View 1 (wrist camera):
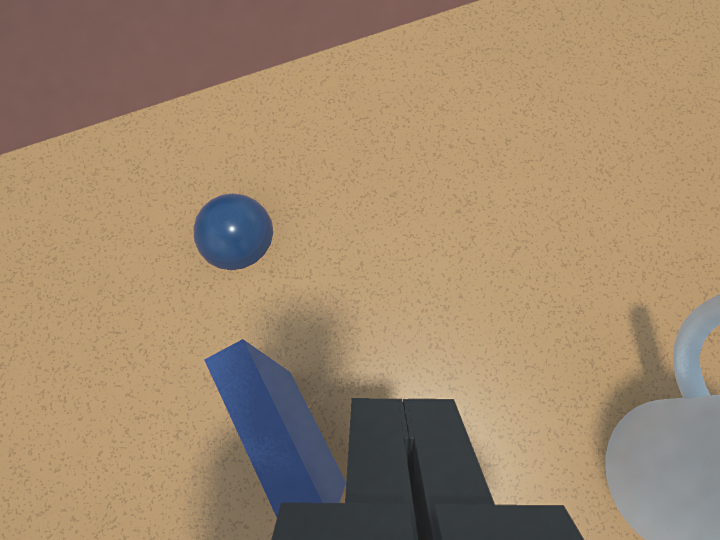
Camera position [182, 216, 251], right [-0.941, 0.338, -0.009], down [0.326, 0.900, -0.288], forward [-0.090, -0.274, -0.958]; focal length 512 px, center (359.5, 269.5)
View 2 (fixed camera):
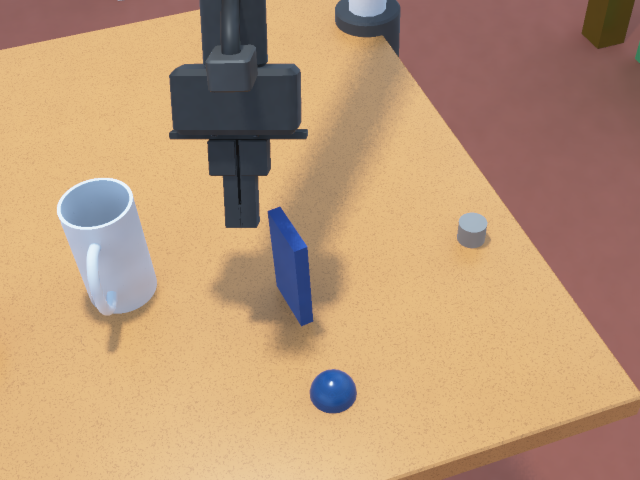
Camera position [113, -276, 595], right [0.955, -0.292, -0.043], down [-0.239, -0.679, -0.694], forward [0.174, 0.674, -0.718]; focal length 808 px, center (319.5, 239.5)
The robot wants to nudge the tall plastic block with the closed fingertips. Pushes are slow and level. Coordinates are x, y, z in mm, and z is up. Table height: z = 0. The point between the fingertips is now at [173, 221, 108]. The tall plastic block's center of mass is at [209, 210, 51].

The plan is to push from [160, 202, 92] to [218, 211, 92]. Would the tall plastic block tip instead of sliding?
Yes.
